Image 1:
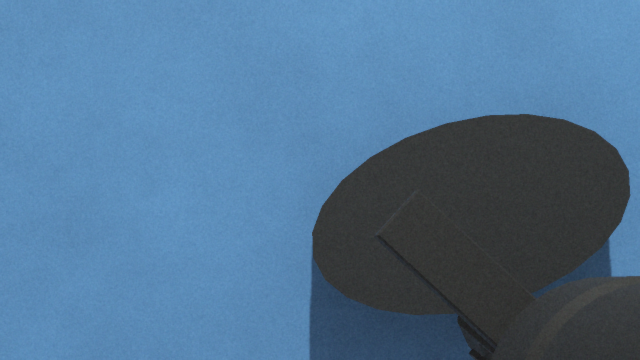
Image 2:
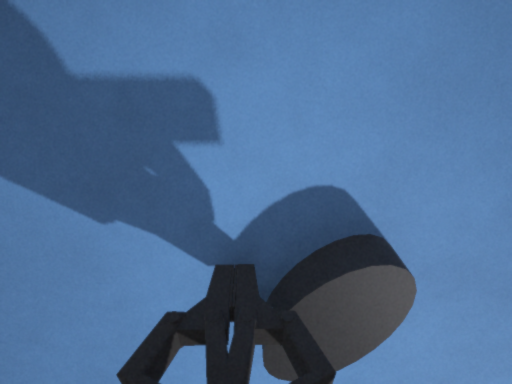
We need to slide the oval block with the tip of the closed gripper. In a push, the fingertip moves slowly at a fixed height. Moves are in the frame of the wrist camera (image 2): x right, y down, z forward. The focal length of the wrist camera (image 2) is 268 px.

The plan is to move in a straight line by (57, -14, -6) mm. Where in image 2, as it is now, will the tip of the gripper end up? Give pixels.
(360, 246)

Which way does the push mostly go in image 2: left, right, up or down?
right

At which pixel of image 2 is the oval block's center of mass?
(327, 312)

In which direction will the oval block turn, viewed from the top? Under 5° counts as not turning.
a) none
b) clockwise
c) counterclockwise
b
